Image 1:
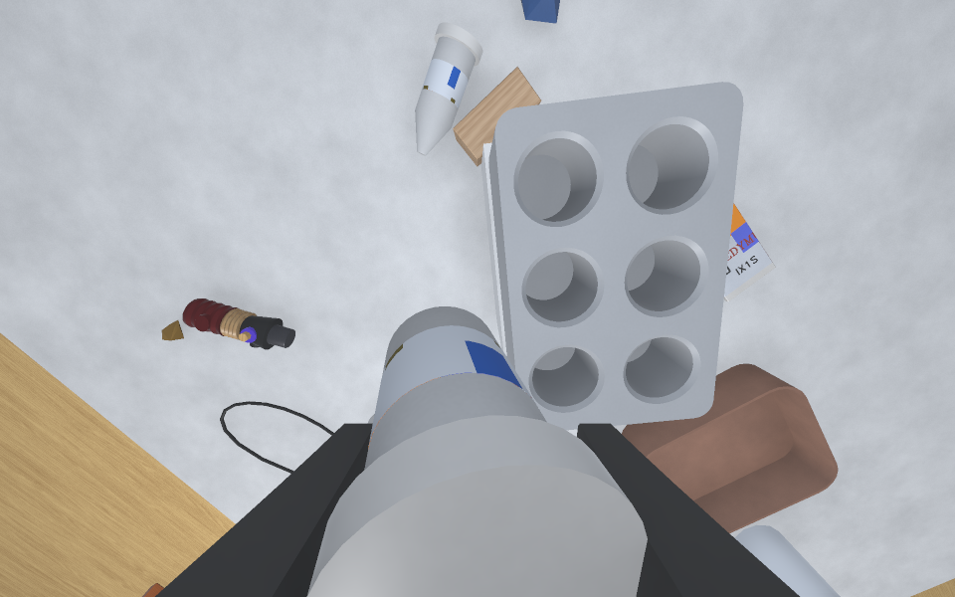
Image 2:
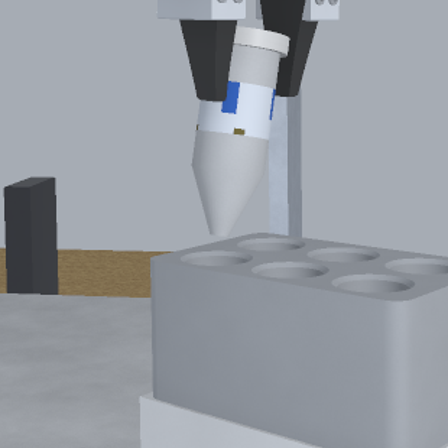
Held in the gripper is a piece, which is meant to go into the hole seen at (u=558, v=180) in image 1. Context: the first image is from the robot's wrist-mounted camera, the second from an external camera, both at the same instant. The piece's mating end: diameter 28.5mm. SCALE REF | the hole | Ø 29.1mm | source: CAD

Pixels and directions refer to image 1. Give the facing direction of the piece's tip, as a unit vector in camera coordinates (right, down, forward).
[-0.19, -0.27, 0.94]

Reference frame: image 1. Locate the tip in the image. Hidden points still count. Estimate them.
x=436, y=324

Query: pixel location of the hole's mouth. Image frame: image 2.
x=216, y=258

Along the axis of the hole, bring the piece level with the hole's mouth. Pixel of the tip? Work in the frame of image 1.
x=443, y=305

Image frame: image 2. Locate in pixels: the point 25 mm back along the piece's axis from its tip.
x=227, y=171

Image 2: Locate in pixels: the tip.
x=219, y=235

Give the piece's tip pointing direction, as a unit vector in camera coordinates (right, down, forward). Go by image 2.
[-0.13, 0.99, -0.04]

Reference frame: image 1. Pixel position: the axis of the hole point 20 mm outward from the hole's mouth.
x=575, y=174

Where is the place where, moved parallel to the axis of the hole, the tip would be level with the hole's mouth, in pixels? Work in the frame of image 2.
x=219, y=291

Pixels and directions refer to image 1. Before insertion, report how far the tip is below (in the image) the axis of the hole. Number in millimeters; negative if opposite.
47.3

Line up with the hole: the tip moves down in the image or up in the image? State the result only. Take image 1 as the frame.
Up

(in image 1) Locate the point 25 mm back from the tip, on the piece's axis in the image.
x=442, y=357

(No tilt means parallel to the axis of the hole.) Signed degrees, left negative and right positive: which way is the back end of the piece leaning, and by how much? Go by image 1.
+11°

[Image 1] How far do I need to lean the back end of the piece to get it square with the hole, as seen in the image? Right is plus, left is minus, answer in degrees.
-11°

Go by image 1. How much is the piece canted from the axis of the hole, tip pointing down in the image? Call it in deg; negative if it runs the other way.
-1

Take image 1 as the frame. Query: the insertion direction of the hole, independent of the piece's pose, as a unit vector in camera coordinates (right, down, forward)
[0.00, -0.27, 0.96]

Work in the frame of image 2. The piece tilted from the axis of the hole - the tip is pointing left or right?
Left
